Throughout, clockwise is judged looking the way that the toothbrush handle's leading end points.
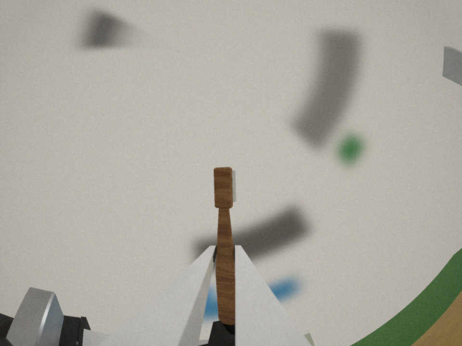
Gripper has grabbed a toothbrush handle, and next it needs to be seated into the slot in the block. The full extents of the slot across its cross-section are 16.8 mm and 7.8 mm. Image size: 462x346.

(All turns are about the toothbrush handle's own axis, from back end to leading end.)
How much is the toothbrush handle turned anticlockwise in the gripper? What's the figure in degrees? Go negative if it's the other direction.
-20.0
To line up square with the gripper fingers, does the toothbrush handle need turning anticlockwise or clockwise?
anticlockwise
